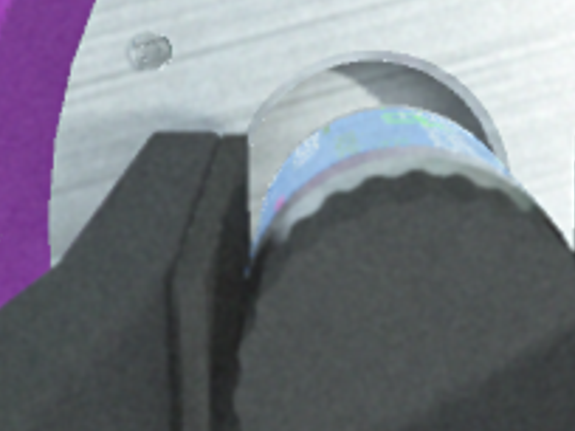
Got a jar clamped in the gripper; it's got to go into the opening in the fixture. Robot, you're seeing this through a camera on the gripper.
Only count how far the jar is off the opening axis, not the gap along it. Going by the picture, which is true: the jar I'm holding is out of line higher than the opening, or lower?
lower
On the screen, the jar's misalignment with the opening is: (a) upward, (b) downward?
(b) downward
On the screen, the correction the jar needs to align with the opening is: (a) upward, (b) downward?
(a) upward
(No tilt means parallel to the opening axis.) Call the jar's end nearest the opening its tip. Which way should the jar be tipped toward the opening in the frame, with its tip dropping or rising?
dropping
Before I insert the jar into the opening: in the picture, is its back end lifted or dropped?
Dropped
